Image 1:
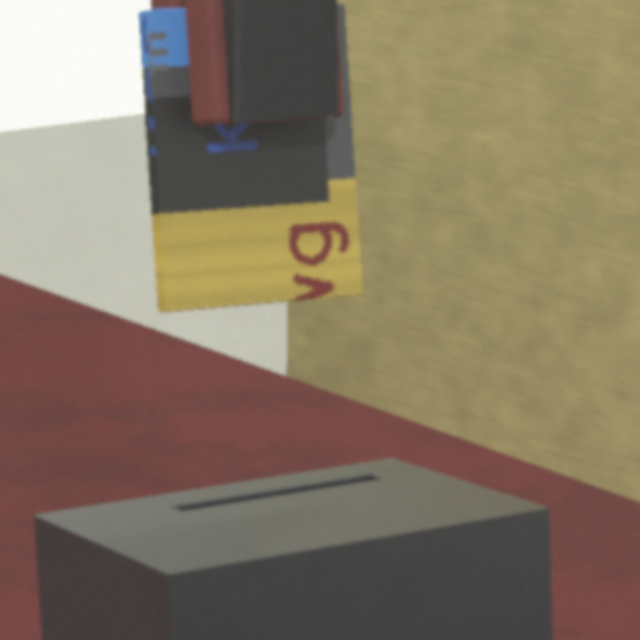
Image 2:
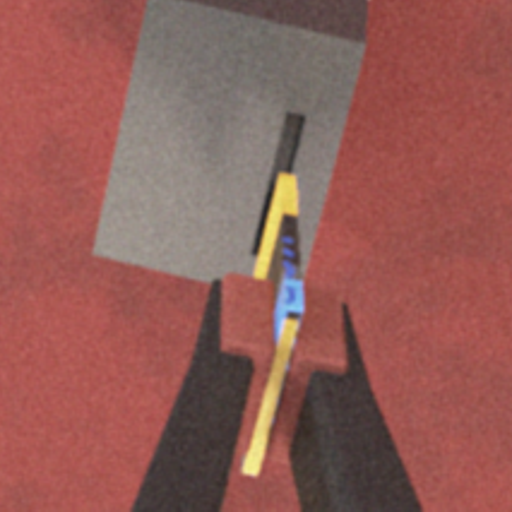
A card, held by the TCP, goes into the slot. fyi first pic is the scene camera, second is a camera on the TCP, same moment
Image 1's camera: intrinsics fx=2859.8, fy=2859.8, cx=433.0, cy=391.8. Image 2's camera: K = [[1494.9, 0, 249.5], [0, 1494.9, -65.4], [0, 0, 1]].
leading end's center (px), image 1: (261, 303)
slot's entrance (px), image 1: (278, 492)
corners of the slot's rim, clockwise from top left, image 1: (171, 506), (369, 474), (381, 478), (183, 511)
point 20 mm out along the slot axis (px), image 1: (270, 312)
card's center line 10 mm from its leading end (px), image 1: (256, 211)
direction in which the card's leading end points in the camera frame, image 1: [0.06, 0.99, 0.09]
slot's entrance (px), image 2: (278, 186)
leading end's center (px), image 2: (268, 249)
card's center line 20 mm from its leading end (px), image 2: (270, 334)
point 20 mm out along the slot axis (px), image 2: (268, 251)
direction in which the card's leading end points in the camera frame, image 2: [0.00, -0.34, 0.94]
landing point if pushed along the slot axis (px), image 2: (278, 181)
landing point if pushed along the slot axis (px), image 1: (270, 493)
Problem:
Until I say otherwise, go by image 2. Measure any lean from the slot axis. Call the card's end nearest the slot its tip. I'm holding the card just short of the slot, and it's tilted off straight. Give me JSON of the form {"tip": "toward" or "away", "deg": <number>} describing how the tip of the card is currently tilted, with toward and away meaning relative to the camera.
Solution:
{"tip": "toward", "deg": 2.1}
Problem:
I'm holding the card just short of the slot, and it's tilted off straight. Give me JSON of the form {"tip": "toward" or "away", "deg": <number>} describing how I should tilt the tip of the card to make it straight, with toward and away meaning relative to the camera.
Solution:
{"tip": "away", "deg": 2.1}
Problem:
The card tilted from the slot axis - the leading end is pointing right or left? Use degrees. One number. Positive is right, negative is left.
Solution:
-5.3
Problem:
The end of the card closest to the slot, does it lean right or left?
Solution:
It leans left.
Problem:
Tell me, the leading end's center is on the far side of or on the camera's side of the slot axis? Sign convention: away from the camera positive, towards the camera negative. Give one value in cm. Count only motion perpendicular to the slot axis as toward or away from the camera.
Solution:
-0.1
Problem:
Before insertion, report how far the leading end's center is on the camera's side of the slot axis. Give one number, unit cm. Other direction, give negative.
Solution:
0.1
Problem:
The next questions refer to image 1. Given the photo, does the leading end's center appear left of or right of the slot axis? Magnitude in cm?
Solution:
0.1 cm left
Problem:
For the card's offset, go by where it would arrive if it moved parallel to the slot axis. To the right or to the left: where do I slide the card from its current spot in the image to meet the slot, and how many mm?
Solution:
To the right, 1 mm
